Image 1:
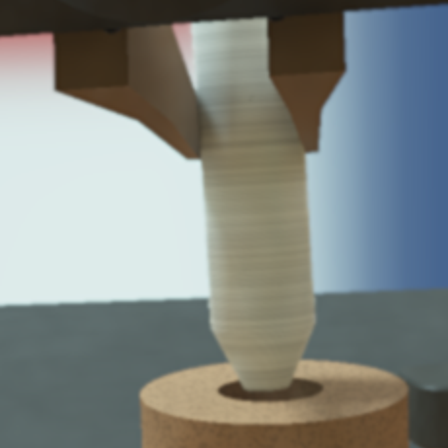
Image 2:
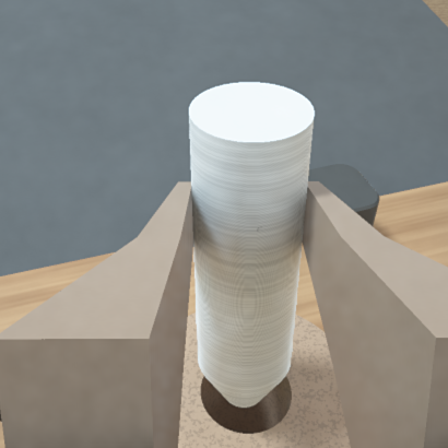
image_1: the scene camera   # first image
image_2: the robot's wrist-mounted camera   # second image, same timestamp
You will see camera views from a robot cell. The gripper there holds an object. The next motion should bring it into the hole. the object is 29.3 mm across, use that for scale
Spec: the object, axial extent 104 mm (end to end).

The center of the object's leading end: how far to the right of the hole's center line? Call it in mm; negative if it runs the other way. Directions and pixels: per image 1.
-1

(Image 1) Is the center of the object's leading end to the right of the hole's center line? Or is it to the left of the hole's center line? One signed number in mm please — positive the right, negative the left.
-1

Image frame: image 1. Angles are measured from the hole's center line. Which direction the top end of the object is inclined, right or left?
It is inclined to the left.

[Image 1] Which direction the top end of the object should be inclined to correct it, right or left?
It should be inclined to the right.

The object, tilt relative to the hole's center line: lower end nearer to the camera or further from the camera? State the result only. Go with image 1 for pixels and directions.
Nearer

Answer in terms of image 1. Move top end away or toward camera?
toward
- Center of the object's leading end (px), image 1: (266, 386)
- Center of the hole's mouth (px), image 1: (270, 389)
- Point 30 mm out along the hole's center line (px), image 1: (267, 284)
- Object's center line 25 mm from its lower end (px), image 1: (261, 298)
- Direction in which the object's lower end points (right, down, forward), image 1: [0.06, 0.99, 0.12]
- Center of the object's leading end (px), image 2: (243, 390)
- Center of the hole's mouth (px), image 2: (246, 391)
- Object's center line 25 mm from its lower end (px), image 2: (244, 338)
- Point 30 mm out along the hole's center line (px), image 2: (252, 334)
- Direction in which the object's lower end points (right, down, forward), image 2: [0.00, 0.82, 0.58]
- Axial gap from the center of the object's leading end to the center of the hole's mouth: 1 mm
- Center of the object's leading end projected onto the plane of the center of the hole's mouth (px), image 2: (243, 391)
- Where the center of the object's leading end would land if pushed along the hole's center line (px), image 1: (266, 389)

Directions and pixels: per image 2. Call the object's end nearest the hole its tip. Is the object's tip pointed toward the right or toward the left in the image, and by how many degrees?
Toward the right, 3°
